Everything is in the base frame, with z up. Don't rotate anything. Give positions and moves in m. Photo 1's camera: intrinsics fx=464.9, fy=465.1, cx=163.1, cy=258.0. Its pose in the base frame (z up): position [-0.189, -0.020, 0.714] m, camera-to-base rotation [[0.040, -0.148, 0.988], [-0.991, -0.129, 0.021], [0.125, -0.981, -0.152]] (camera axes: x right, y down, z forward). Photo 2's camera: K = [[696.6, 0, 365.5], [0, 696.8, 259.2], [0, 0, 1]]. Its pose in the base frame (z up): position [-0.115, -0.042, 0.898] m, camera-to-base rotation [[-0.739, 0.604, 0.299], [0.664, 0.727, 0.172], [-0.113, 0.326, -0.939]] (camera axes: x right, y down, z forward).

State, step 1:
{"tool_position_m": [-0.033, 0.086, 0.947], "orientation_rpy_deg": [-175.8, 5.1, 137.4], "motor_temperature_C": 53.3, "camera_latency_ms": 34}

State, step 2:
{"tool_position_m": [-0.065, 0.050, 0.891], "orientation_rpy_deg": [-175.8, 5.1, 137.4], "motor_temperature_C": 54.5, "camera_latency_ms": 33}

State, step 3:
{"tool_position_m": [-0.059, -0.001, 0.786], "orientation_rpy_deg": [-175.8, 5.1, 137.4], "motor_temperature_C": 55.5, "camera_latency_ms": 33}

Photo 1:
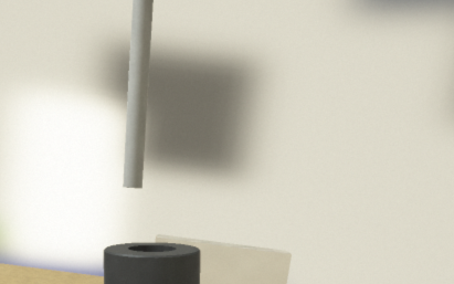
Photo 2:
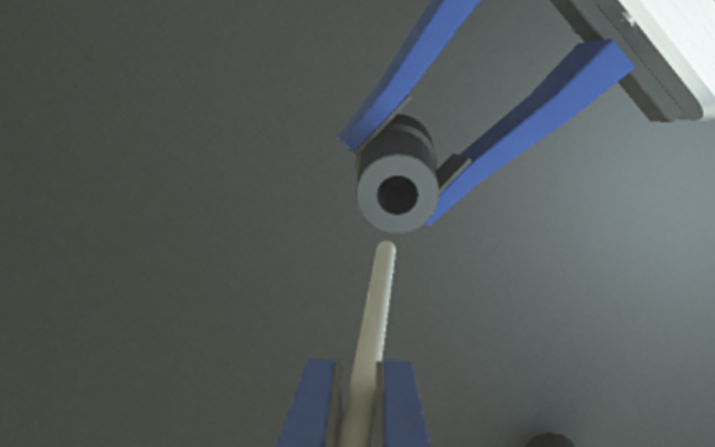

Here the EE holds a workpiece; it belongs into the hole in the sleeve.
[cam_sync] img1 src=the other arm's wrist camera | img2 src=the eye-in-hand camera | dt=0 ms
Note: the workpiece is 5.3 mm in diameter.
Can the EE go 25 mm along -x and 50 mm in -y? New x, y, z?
[-0.084, -0.051, 0.786]
